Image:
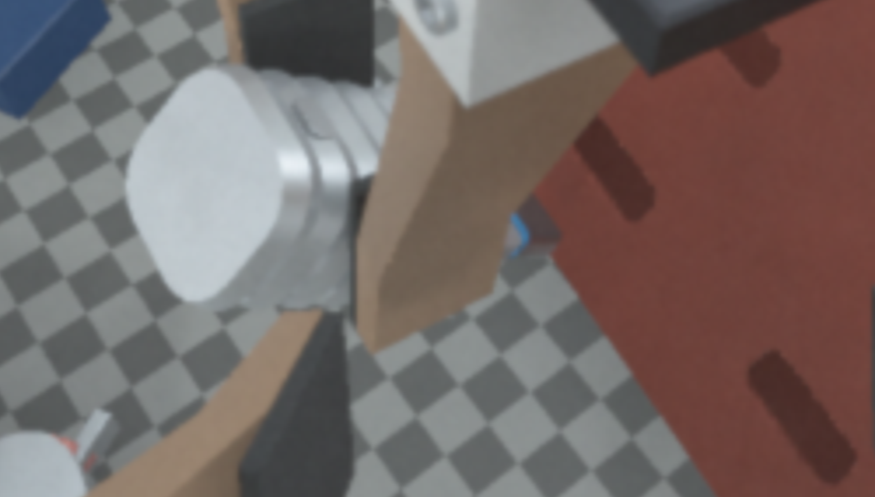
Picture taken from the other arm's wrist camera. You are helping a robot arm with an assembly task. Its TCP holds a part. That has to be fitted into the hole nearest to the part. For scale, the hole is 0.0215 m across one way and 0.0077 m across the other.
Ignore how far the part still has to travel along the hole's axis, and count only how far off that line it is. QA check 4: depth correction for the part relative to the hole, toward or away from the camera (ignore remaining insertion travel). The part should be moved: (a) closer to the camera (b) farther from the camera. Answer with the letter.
a
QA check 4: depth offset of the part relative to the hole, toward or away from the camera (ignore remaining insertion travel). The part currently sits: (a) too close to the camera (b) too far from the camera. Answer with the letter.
b
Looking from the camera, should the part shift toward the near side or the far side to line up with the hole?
Near side
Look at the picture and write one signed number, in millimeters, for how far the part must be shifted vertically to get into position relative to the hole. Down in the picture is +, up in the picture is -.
-7.8 mm
